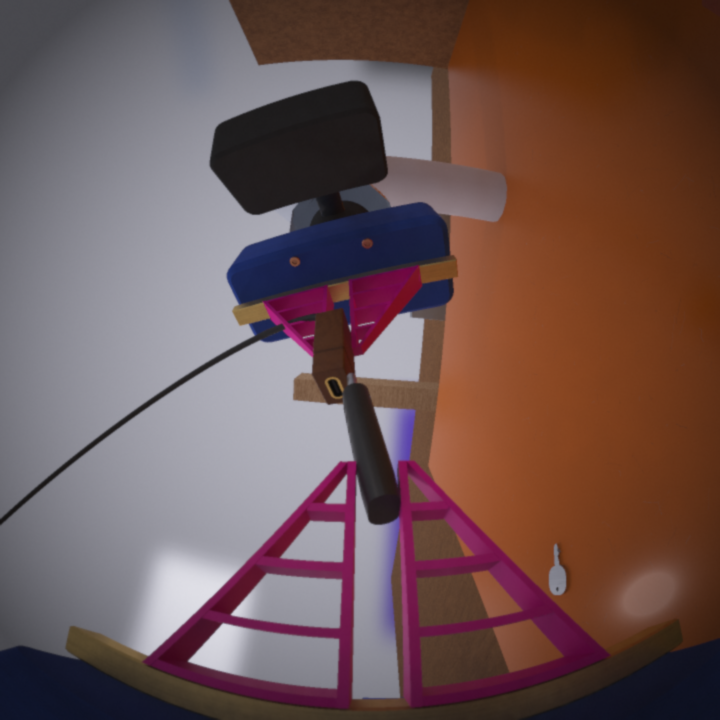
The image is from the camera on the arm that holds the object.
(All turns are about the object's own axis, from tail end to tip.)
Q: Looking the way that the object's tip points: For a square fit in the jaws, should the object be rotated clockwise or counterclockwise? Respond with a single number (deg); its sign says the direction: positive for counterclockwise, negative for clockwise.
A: -1
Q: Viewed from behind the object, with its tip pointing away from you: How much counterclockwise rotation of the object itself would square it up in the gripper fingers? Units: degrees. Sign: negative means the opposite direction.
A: -1
